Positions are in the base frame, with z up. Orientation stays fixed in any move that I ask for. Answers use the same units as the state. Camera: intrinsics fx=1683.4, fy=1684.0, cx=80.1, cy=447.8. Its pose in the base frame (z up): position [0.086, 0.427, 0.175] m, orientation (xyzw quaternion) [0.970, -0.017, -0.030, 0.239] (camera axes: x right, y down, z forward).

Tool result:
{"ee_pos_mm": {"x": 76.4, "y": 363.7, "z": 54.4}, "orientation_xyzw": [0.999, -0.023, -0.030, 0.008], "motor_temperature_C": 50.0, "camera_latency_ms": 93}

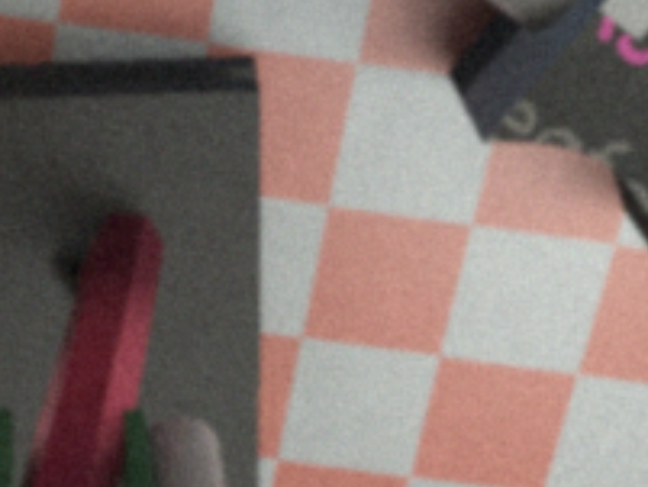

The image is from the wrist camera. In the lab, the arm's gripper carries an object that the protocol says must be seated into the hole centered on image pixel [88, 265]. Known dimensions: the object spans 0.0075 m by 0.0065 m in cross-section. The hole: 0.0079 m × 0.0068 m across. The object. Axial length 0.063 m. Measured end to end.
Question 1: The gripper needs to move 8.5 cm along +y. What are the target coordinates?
{"x": 76.4, "y": 448.7, "z": 54.4}
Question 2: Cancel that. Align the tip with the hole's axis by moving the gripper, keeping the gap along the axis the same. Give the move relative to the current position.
{"x": -4.3, "y": -3.2, "z": 0.0}
